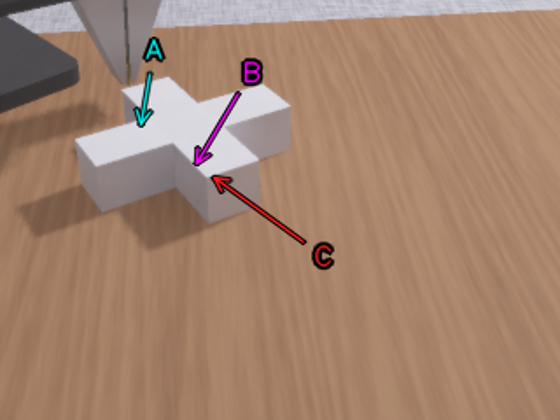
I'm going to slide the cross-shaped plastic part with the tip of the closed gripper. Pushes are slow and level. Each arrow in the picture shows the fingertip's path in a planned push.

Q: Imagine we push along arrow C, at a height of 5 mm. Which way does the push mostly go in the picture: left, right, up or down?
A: left

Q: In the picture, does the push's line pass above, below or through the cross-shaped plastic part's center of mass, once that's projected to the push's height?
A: Through it

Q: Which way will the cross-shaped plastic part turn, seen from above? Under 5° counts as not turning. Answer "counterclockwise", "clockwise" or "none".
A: none
